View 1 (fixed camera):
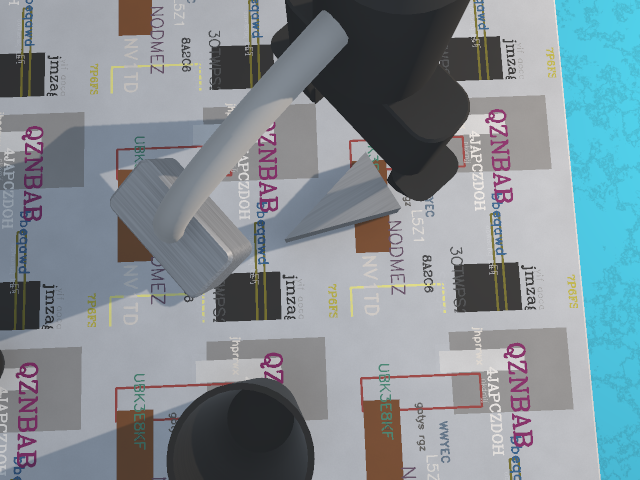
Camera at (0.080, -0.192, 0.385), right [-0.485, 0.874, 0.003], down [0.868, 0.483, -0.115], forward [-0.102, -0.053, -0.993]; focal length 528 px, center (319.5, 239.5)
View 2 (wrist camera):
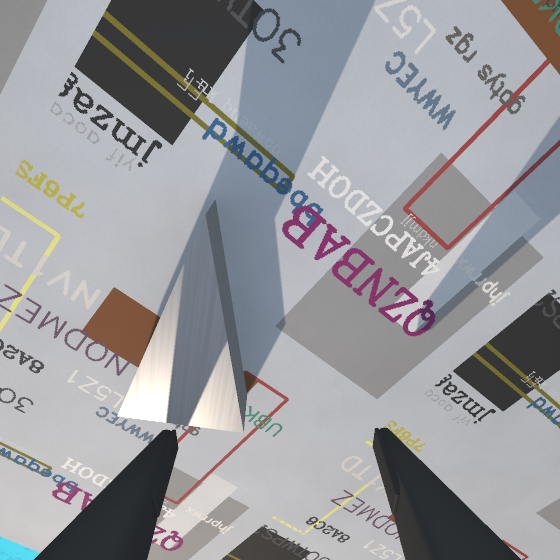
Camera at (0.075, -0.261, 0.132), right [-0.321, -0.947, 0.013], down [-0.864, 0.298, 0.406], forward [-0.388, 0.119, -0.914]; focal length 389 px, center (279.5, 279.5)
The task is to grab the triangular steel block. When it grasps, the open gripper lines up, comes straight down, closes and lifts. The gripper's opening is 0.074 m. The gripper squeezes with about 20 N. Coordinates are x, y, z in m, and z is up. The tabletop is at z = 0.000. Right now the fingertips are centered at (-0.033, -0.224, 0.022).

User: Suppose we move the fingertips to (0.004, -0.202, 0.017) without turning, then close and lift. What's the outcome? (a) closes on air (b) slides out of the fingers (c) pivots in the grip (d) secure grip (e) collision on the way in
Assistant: d

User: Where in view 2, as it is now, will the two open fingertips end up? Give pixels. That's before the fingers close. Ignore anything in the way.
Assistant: (82, 371) and (287, 370)

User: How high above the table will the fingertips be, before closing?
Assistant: 0.017 m

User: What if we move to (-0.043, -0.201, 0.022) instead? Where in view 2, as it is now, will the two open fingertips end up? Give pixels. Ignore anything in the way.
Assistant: (133, 473) and (321, 471)
